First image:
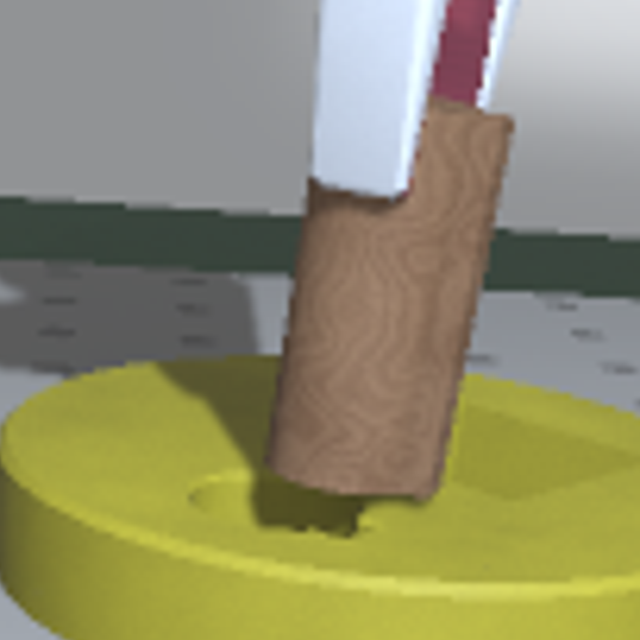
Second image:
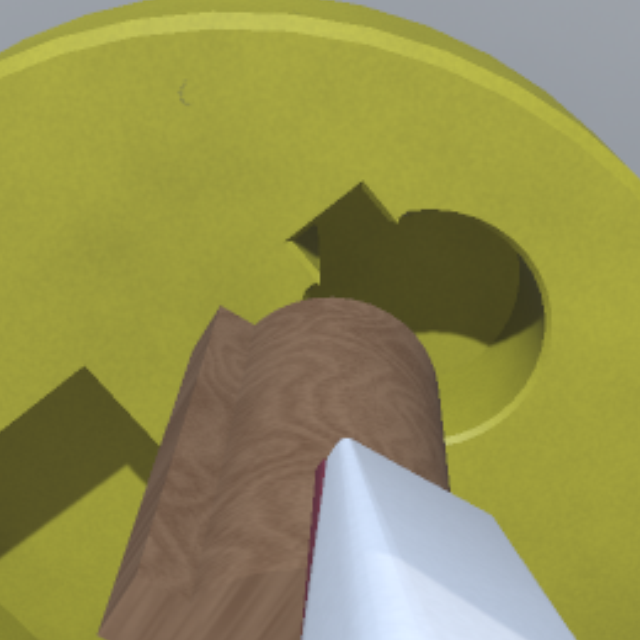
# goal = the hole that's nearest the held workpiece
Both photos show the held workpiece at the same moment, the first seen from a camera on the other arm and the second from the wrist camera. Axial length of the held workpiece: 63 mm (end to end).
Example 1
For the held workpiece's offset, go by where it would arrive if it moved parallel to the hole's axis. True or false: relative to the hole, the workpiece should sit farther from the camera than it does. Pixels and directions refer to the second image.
False
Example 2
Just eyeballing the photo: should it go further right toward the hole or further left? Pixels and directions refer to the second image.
It should go further right.
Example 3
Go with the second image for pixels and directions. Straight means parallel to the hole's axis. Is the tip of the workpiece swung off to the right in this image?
Yes.
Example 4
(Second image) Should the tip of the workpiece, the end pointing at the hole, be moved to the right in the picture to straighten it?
No
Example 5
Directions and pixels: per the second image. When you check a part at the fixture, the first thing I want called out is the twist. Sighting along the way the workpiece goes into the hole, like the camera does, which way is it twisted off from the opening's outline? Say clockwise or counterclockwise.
counterclockwise
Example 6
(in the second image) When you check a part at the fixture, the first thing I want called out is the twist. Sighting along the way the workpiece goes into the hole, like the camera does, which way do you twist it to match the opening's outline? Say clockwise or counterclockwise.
clockwise
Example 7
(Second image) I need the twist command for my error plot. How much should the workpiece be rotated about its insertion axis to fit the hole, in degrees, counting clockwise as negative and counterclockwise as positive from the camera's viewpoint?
-20°
